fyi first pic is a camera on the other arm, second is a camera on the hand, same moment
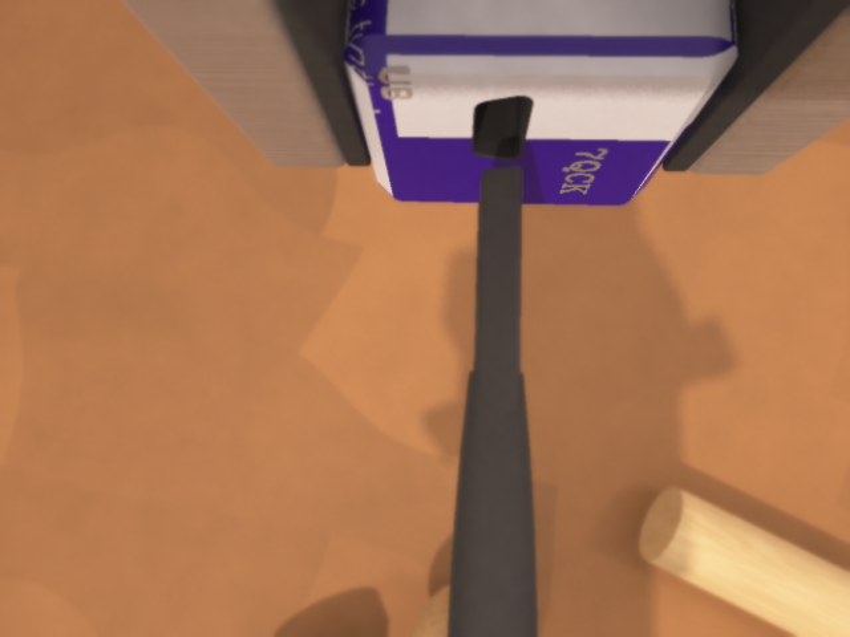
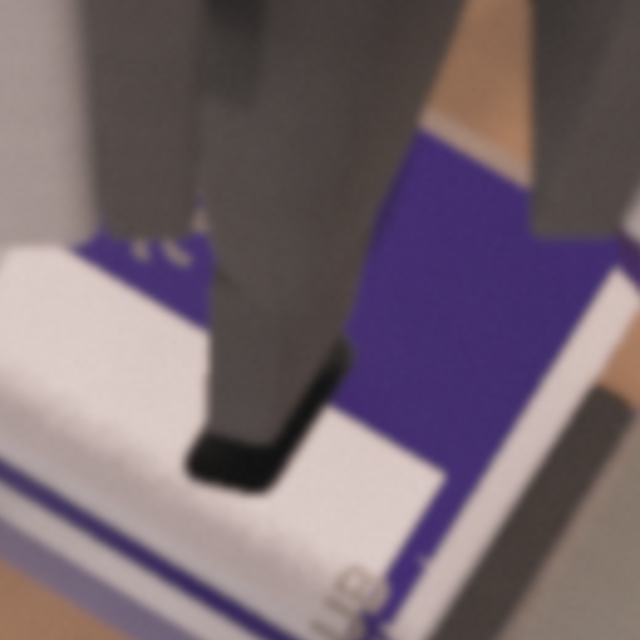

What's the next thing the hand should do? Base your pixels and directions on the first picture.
It's lined up and straight, so guide it straight in.
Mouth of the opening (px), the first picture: (499, 131)
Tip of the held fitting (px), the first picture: (498, 189)
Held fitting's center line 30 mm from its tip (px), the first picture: (490, 585)
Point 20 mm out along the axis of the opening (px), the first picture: (495, 375)
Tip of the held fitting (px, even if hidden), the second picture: (282, 362)
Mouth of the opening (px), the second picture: (273, 402)
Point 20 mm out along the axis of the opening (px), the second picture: (300, 232)
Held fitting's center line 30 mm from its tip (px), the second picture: (332, 40)
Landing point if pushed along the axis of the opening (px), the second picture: (276, 398)
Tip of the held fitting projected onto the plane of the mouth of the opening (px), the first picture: (499, 132)
